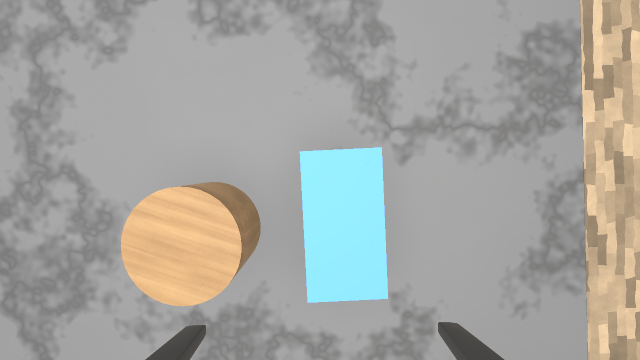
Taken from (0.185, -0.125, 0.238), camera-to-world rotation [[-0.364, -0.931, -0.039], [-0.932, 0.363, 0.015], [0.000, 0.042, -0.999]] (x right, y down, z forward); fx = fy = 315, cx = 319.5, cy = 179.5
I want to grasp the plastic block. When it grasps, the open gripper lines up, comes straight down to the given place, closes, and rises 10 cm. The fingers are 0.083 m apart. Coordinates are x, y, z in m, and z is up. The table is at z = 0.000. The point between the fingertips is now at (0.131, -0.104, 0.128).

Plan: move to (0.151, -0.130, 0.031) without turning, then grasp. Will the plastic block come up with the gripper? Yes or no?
Yes

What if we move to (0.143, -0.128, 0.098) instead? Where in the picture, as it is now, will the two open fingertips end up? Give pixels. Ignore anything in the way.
(269, 251) and (454, 249)

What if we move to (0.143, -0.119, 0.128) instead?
(232, 283) and (466, 280)

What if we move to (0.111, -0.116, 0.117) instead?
(261, 352) and (473, 349)

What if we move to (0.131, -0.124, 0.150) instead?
(241, 346) and (533, 343)

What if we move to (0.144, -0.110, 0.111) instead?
(222, 275) and (426, 273)

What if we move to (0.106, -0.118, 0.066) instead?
(286, 304) and (435, 302)

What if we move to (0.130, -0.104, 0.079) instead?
(241, 283) and (403, 281)
